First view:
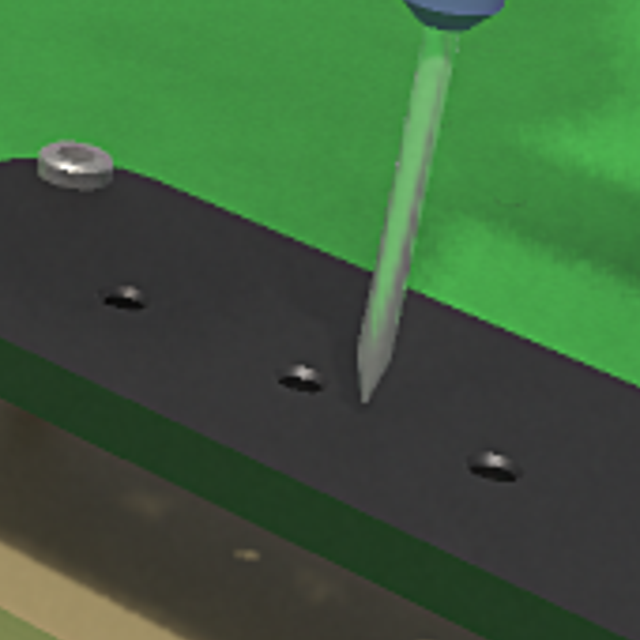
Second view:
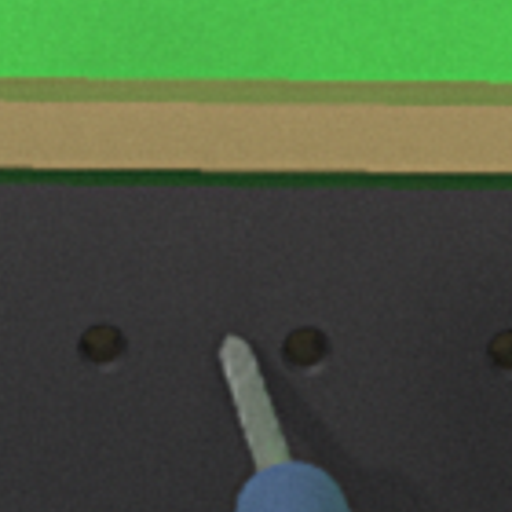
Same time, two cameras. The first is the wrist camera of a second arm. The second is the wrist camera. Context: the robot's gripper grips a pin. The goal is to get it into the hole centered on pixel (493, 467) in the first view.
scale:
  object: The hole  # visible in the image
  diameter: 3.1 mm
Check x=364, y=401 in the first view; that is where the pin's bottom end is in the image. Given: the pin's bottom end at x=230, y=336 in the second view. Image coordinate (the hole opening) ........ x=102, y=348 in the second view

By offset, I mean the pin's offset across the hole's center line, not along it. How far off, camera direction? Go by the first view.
3.3 mm too far from the camera.
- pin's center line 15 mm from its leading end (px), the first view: x=405, y=206
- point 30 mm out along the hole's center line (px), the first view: x=587, y=61
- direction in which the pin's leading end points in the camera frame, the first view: [-0.11, 0.90, 0.42]
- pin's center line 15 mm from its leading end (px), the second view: x=257, y=416
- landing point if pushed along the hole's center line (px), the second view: x=227, y=330
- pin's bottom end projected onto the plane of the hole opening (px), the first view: x=360, y=418
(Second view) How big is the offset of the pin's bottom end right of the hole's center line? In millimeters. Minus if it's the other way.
10.1
